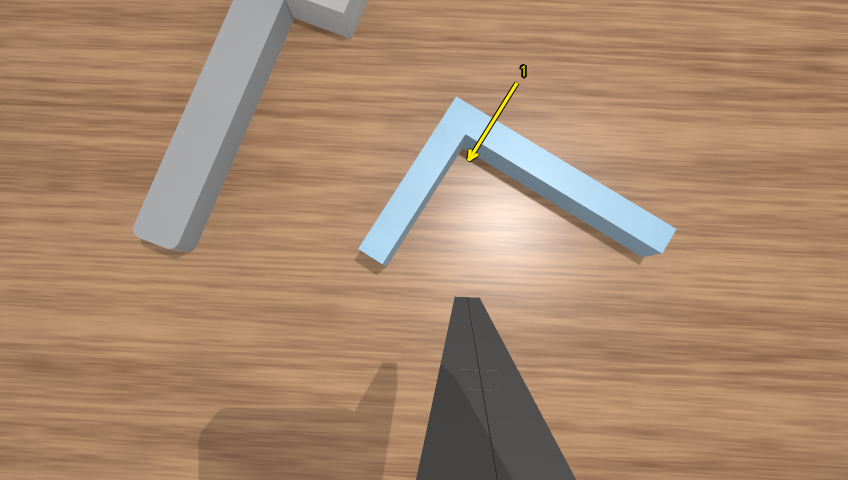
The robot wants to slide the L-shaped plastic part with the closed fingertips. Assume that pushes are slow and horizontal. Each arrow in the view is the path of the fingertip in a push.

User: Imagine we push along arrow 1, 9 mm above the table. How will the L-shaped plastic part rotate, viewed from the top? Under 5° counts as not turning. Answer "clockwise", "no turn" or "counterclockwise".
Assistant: counterclockwise
